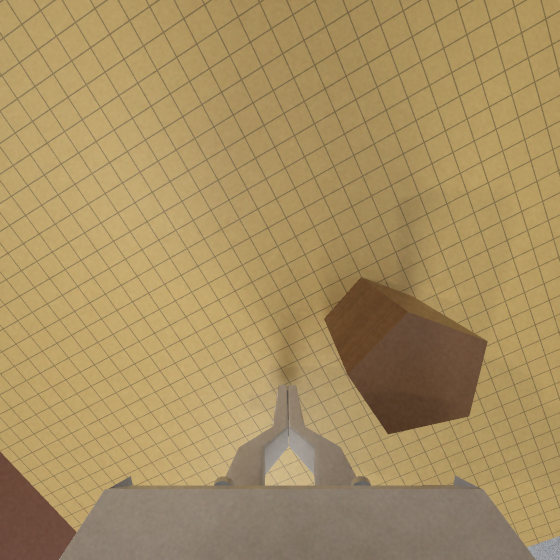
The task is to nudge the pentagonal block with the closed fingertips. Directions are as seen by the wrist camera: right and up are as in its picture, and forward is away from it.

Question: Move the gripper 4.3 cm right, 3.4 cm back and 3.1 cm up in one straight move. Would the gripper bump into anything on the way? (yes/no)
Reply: yes

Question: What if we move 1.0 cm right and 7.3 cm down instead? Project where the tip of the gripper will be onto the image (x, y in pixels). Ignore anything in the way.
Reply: (309, 551)

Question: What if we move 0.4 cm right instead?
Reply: (295, 394)

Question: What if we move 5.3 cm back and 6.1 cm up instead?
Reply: (293, 248)
